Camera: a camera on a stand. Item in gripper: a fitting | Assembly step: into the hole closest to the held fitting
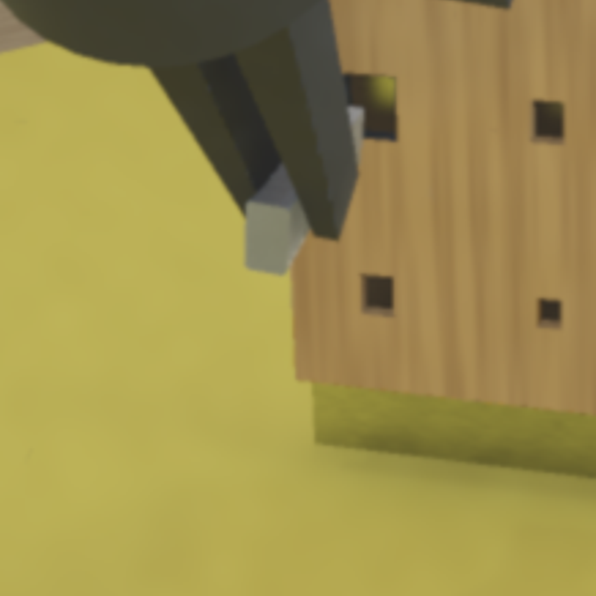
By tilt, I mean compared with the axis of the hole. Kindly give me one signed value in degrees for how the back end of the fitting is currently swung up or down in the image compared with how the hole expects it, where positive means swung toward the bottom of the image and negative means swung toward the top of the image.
+3°
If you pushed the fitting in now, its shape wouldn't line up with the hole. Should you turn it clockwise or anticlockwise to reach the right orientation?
Turn it anticlockwise.
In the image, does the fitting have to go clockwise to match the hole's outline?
No.
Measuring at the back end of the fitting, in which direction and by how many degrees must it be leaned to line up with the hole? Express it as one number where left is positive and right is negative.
+2°
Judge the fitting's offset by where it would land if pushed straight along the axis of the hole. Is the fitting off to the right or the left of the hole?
It's off to the left.
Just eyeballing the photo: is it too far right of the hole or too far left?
It's too far left.
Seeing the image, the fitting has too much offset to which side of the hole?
The left
